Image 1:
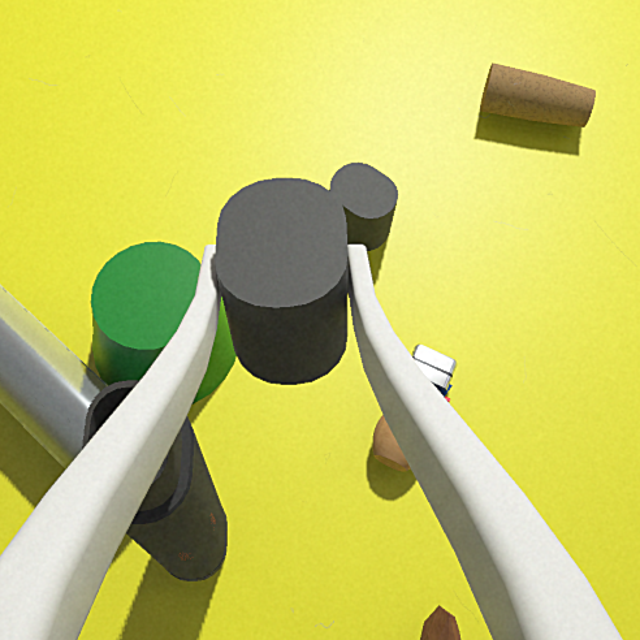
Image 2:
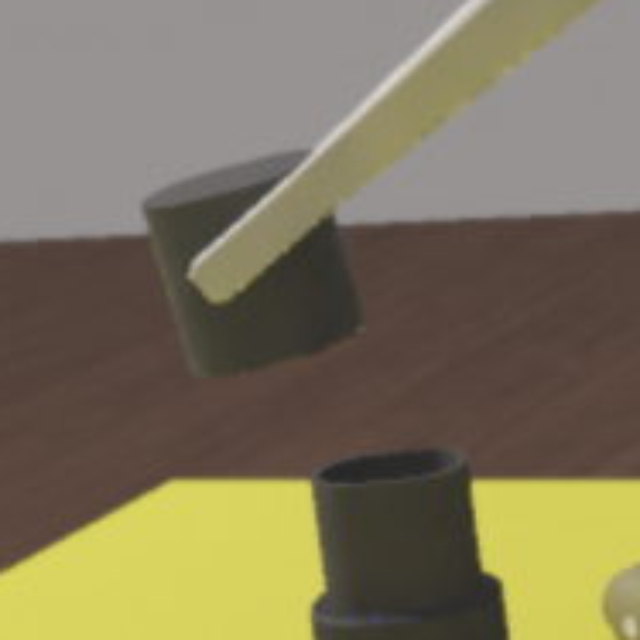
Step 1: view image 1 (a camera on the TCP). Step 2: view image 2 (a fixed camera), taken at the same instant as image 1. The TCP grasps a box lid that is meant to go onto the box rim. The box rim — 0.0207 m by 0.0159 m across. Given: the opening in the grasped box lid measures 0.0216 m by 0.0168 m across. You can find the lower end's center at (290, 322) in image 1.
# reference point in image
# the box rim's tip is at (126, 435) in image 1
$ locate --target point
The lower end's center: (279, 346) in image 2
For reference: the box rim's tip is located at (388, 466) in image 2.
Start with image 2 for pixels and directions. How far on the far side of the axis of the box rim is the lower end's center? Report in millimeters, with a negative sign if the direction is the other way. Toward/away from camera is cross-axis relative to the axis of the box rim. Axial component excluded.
+32.4

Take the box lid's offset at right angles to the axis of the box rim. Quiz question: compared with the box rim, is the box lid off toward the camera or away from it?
Away from it
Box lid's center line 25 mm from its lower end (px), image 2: (229, 179)
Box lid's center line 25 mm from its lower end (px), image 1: (281, 239)

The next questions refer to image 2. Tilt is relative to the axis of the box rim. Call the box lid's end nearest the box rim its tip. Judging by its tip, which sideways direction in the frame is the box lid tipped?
Right

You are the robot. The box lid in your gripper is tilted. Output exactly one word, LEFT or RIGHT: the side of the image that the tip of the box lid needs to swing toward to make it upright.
LEFT
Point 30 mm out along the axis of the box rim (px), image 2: (358, 241)

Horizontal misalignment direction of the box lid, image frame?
left
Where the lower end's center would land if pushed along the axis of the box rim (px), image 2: (290, 423)

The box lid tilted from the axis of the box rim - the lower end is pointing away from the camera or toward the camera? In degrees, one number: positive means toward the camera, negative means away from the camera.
-2

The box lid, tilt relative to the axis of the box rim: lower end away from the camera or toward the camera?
Away
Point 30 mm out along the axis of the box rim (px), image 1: (91, 381)
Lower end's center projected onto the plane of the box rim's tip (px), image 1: (289, 345)

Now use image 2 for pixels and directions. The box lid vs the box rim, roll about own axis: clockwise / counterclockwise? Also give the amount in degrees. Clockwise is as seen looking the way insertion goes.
0°

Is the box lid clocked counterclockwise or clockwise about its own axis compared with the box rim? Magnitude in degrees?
0°

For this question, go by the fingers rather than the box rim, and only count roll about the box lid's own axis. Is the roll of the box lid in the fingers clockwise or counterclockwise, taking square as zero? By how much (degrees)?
0°
